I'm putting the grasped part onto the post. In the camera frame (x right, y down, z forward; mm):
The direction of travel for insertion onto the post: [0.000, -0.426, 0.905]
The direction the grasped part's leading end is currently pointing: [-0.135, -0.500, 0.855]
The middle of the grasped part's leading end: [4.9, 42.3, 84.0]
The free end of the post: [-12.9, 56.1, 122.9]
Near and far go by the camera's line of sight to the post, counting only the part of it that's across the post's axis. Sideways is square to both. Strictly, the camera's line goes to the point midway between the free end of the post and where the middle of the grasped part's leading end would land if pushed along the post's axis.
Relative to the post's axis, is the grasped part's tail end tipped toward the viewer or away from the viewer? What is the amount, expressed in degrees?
5° away

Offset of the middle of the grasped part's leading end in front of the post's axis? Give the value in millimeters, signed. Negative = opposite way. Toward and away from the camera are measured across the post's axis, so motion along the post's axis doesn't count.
+29.8

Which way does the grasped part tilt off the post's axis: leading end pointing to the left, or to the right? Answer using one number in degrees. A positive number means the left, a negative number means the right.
+8

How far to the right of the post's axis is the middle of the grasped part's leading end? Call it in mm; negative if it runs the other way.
+16.4
